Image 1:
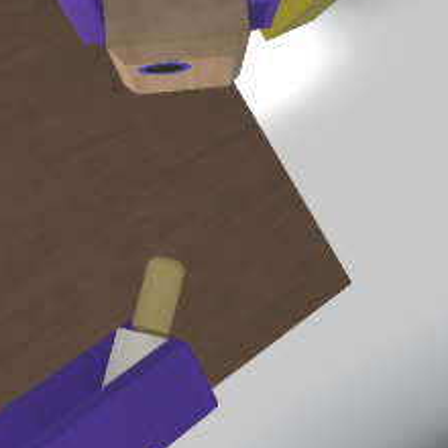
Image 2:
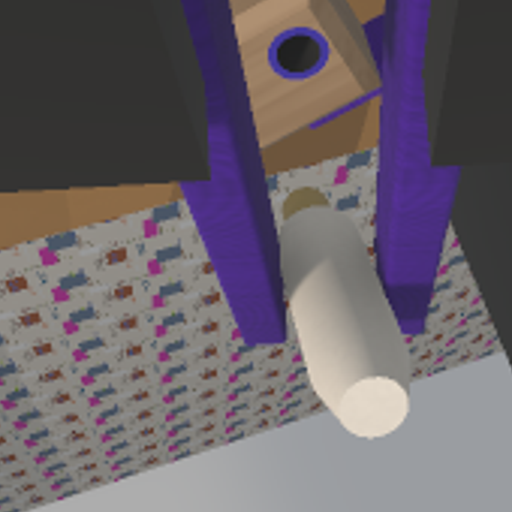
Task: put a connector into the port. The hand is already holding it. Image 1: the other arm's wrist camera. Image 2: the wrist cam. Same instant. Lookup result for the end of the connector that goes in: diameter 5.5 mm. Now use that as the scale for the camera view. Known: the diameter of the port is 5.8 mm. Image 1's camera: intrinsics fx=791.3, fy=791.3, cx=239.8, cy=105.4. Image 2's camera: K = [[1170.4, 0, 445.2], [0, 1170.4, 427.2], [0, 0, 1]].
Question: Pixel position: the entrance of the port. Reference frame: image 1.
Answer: (164, 68)

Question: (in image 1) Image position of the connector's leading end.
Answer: (168, 260)

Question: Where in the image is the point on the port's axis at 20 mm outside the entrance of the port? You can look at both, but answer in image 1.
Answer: (176, 202)

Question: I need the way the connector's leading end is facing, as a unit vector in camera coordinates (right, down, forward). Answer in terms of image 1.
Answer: [0.22, -0.92, 0.31]

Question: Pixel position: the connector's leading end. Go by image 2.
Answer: (305, 207)

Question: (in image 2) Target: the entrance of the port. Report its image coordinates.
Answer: (298, 53)

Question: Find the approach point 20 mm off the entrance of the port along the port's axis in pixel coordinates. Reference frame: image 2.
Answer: (328, 156)

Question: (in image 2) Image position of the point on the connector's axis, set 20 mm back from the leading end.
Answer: (331, 282)

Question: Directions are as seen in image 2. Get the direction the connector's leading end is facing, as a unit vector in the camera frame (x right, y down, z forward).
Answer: [-0.23, -0.53, 0.81]

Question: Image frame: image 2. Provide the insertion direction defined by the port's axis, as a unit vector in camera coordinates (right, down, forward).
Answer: [-0.25, -0.79, 0.56]

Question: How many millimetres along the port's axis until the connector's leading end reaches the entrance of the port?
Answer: 28.1 mm

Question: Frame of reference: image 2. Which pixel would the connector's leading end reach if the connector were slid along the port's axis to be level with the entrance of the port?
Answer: (265, 55)

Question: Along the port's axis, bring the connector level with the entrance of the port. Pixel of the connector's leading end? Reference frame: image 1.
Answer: (151, 74)

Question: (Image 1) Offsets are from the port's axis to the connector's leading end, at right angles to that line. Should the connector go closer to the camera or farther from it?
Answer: Closer

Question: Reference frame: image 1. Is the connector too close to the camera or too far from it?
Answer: Too far

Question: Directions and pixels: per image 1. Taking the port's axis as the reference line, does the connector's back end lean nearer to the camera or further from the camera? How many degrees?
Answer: nearer, 8 deg

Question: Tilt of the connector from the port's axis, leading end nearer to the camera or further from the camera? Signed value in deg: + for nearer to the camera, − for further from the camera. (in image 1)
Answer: -8

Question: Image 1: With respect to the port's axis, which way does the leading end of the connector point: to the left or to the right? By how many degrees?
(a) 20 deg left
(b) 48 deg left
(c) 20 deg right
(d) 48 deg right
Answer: c
